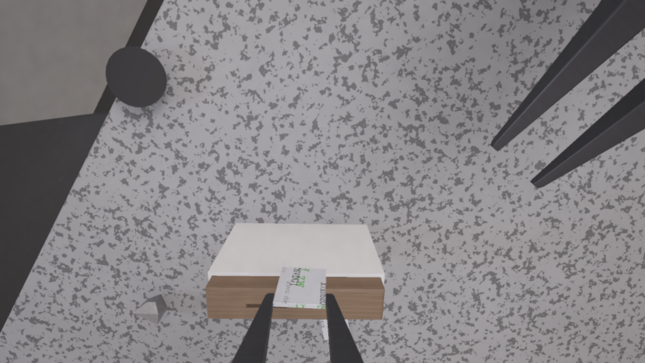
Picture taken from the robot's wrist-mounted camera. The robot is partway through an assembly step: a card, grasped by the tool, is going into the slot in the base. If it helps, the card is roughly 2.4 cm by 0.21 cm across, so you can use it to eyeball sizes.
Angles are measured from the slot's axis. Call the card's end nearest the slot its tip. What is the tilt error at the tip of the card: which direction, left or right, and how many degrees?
Right, 2°

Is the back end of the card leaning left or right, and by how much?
Left, 2°

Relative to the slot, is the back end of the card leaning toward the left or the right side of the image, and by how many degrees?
Toward the left side, 2 degrees

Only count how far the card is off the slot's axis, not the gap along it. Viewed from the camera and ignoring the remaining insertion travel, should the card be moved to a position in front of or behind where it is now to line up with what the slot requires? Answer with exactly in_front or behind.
behind

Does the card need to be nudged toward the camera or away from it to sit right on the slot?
Away from it

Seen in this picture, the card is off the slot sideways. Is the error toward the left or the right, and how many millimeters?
Toward the right, 17.3 mm

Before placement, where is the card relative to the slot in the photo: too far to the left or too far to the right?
It's too far to the right.

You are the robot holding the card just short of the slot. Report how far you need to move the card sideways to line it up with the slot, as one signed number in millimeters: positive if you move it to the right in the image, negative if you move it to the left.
-17.3 mm
